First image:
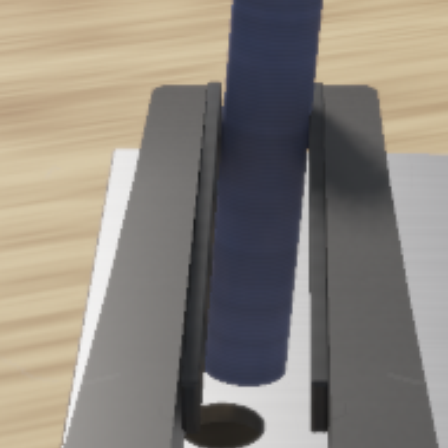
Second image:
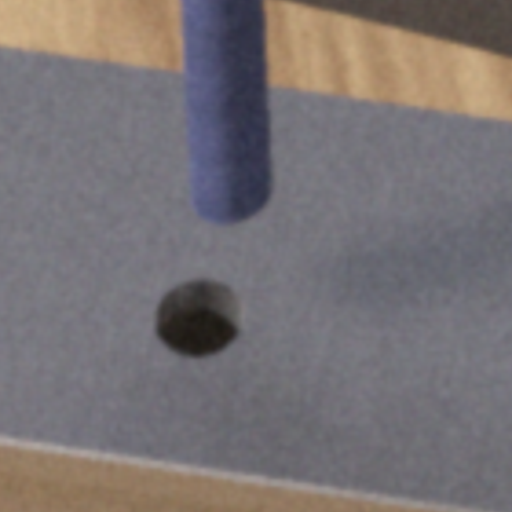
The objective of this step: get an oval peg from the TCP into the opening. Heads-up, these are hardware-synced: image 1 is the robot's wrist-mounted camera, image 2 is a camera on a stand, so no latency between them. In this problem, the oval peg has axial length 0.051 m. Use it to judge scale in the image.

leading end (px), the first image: (244, 367)
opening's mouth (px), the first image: (222, 426)
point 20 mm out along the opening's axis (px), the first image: (222, 300)
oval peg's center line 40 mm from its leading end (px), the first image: (271, 67)
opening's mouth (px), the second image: (199, 318)
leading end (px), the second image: (231, 191)
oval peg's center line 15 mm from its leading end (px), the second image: (224, 30)
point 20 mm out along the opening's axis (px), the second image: (213, 120)
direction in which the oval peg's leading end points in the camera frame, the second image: [0.04, 0.76, 0.65]
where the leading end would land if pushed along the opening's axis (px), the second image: (223, 301)
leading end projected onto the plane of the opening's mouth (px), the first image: (243, 436)
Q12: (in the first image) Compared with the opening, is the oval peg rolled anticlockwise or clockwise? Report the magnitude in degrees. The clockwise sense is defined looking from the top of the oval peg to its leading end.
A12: 0°
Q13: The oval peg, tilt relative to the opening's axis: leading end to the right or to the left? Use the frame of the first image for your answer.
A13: left
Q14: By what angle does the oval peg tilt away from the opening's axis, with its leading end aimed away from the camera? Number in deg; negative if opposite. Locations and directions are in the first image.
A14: -6
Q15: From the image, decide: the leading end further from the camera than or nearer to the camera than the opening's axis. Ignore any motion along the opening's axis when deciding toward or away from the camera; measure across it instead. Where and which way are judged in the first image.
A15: nearer
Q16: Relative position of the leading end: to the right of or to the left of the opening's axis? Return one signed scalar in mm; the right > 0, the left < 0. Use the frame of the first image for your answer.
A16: 3
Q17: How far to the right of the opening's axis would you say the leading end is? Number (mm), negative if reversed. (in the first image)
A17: 3
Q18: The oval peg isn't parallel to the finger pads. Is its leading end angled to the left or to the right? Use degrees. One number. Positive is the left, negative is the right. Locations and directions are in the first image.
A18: 4
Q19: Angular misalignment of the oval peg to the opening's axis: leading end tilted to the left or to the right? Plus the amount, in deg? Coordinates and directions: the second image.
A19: right, 6°
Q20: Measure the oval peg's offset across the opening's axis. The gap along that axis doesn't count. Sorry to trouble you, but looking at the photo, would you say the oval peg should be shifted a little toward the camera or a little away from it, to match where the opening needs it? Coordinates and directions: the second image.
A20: toward
